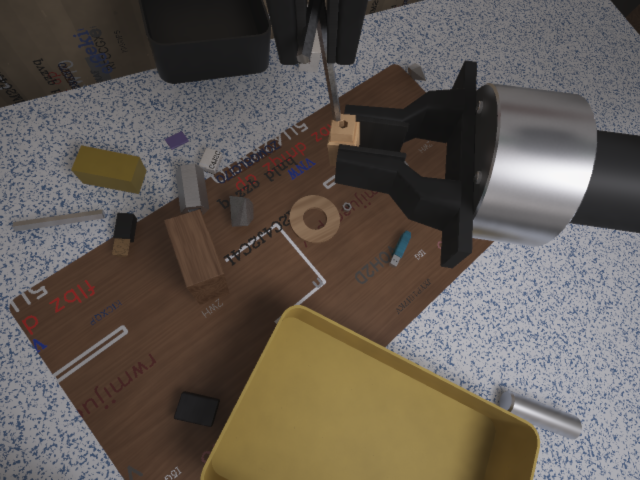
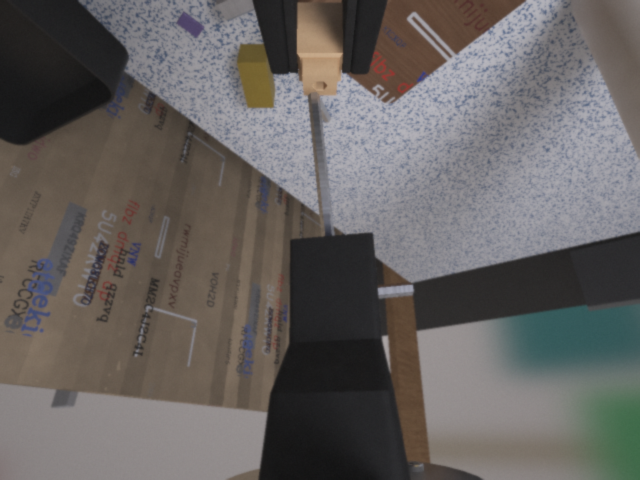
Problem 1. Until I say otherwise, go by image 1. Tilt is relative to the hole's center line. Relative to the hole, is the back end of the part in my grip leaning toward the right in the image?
No
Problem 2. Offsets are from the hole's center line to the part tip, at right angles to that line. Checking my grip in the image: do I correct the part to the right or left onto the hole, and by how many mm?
Right, 2 mm
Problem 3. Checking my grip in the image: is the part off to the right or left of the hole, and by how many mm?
Left, 2 mm
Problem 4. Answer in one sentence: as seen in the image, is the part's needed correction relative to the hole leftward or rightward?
Its needed correction is rightward.
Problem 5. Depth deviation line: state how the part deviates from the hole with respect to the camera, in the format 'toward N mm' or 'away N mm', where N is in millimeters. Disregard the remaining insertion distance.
away 2 mm
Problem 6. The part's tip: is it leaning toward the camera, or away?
away
